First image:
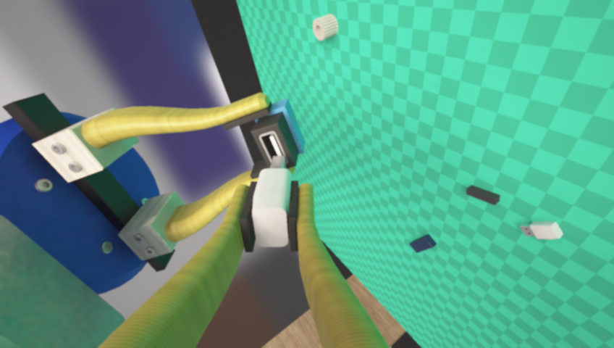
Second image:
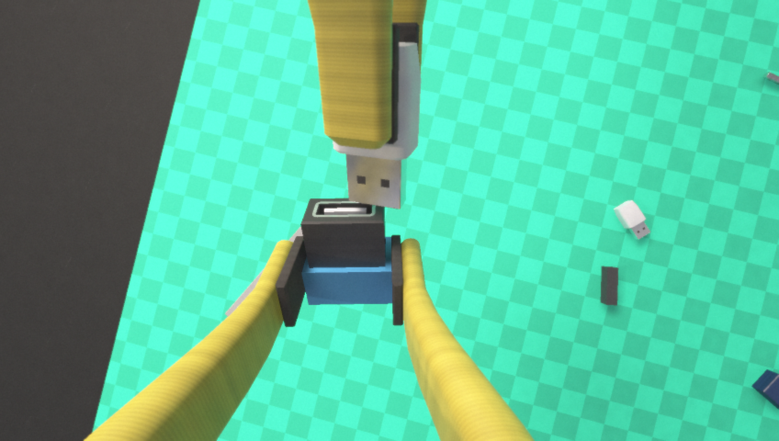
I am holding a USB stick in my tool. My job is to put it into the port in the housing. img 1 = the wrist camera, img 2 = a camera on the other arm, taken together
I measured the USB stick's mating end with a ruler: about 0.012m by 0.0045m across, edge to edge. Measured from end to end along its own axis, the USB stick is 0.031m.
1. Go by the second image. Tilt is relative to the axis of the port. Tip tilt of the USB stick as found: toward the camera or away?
As found, the tip is tilted 3° toward the camera.
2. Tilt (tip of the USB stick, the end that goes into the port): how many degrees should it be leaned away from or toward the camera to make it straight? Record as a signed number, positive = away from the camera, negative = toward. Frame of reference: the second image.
3°
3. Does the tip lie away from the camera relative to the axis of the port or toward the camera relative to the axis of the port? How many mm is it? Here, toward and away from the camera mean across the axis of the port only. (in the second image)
toward, 1 mm
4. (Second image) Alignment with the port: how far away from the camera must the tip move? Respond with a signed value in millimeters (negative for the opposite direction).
1
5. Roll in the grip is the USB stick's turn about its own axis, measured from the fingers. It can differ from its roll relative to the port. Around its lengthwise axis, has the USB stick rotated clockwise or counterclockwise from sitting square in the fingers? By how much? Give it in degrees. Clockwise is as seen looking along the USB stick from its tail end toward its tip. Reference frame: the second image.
0°
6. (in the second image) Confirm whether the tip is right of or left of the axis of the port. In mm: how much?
right, 7 mm
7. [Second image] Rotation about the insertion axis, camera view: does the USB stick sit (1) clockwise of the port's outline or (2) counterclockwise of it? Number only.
1
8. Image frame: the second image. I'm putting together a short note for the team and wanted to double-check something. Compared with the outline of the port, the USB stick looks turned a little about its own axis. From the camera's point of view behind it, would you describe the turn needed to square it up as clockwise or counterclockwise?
Counterclockwise
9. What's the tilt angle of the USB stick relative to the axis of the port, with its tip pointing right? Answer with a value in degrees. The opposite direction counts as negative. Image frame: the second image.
-1
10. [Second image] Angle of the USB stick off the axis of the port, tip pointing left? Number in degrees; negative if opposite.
1
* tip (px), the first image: [280, 170]
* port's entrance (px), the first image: [274, 149]
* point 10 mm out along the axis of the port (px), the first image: [269, 163]
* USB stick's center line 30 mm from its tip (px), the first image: [271, 225]
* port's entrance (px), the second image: [344, 208]
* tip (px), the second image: [377, 201]
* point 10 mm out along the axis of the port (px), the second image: [340, 168]
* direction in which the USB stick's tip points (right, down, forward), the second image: [0.00, 0.86, 0.52]
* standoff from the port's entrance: 2 mm
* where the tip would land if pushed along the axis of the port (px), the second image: [377, 209]
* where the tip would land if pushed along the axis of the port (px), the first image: [280, 167]
